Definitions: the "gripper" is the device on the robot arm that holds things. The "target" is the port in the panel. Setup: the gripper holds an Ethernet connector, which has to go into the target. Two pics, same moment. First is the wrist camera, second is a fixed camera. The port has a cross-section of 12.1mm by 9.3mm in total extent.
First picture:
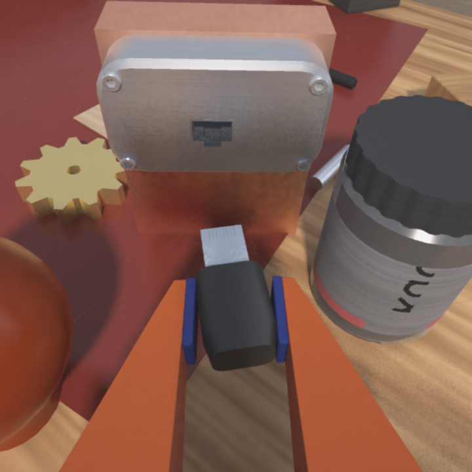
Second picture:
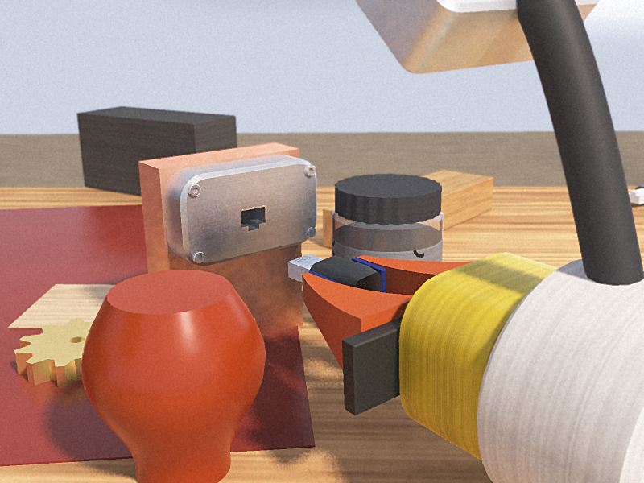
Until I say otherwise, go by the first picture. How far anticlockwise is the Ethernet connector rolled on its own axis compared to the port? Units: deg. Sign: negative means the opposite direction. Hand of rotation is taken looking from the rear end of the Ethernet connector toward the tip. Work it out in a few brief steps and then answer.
Across its tip, its midline runs from (201, 236) to (240, 231)
Matched to the port, that would run from (201, 236) to (240, 232)
So it's rolled about 2° anticlockwise
Answer: 2

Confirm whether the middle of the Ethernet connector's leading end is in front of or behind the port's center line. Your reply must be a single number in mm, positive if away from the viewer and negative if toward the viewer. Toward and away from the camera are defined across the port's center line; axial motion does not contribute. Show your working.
The first picture: tip at (221, 234), port at (212, 131)
The second picture: tip at (298, 265), port at (253, 217)
Let g be the gap along the axis, d the offset away from the first picture's camera, and s the offset to the right in the first picture
s ≈ 3.1 mm
In the first picture it looks 28.6 mm out along the axis: 0.58 g + 0.82 d - 0.02 s = 28.6
In the second picture it looks 11.6 mm across the axis (down is positive): 0.89 d - 0.46 s = 11.6
Solving: g = 28.7 mm, d = 14.6 mm
Answer: 14.6

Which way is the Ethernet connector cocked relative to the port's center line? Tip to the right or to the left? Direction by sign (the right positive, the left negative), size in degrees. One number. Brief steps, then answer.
Tip at (221, 234)
30 mm back along its center line: (238, 327)
If it were straight, that would be at (220, 327)
The difference has a component of 17.2 px to the right
At about 4.12 px/mm, that's 17.2 / 4.12 = 4.2 mm
Its rear end leans asin(4.2 / 30) = 8° that way, so its tip points to the left
Answer: -8

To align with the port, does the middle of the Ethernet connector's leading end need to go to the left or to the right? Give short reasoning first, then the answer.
Tip at (221, 234), port at (212, 131)
Gap along the axis ≈ 29.0 mm
Pushed straight in, it lands at (221, 168)
Its miss has a component of 9.7 px to the right
Scale that way ≈ 3.13 px/mm
Offset = 9.7 / 3.13 = 3.1 mm
Answer: left
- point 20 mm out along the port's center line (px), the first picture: (210, 174)
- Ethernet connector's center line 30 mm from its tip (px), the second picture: (352, 284)
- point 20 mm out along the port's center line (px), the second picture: (279, 227)
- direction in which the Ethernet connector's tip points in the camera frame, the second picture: [-0.71, -0.22, 0.67]
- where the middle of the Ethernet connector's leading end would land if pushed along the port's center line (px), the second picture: (260, 248)

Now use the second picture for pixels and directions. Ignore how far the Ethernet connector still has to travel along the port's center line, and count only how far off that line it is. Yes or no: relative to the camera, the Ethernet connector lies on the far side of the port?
Yes
